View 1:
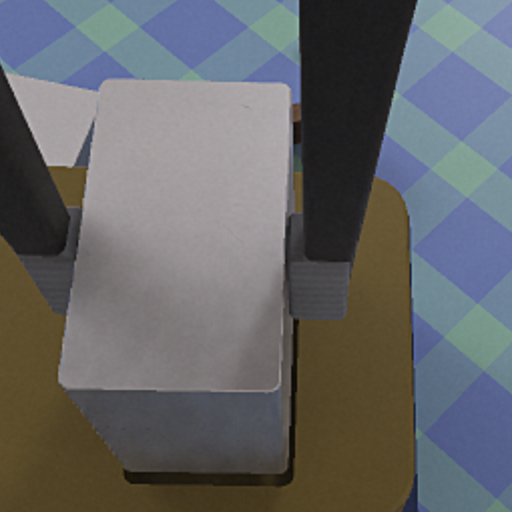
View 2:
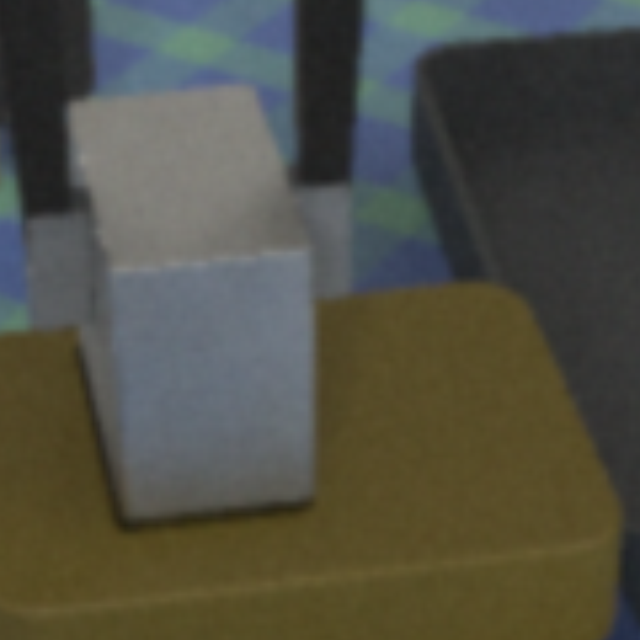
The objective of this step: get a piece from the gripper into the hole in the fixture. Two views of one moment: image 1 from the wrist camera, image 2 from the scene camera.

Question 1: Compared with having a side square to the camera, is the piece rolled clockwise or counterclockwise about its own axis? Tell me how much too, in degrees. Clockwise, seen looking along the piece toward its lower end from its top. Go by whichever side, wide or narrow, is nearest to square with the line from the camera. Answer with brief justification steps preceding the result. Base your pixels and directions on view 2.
Across its lower end, its midline runs from x=100, y=425 to x=285, y=404
Square to the camera, that would run from x=99, y=418 to x=287, y=411
So it's rolled about 8° counterclockwise
Final answer: 8° counterclockwise
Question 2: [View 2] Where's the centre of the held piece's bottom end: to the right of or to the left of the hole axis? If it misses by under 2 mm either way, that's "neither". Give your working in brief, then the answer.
Lower end at x=193, y=414, hole at x=190, y=423
Gap along the axis ≈ 2.4 mm
Pushed straight in, it lands at x=193, y=427
Its miss has a component of 3.7 px right
Scale that way ≈ 6.48 px/mm
Offset = 3.7 / 6.48 = 0.6 mm
Final answer: neither
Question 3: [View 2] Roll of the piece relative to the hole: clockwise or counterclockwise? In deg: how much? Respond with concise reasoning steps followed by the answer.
Across its lower end, its midline runs from x=100, y=425 to x=285, y=404
Matched to the hole, that would run from x=100, y=425 to x=285, y=404
So it's rolled about 0°
Final answer: 0°
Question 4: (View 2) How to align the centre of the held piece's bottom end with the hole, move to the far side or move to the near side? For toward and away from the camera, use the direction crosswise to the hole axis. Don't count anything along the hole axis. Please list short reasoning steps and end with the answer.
View 2: lower end at x=193, y=414, hole at x=190, y=423
View 1: lower end at x=214, y=341, hole at x=217, y=351
Let g be the gap along the axis, d the offset away from view 2's camera, and s the offset to the right in view 2
s ≈ 0.6 mm
In view 2 it looks 1.3 mm out along the axis: 0.81 g + 0.58 d = 1.3
In view 1 it looks 2.0 mm out along the axis: 0.4 g - 0.83 d + 0.38 s = 2.0
Solving: g = 2.3 mm, d = -1.0 mm
Final answer: Far side
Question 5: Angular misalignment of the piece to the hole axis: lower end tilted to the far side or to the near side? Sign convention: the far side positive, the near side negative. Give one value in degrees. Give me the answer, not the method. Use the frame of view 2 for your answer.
-1
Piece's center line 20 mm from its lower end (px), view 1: x=202, y=294
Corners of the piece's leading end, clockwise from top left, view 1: x=148, y=222, x=296, y=226, x=288, y=474, x=121, y=471
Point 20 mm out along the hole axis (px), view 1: x=205, y=304
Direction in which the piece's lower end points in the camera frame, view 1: [-0.03, 0.39, 0.92]
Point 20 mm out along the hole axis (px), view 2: x=186, y=315
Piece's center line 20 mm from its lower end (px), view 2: x=189, y=305
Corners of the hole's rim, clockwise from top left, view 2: x=73, y=343, x=256, y=322, x=316, y=511, x=116, y=534
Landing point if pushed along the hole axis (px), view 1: x=215, y=346
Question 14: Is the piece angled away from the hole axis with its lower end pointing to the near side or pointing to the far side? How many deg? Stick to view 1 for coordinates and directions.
1° to the far side
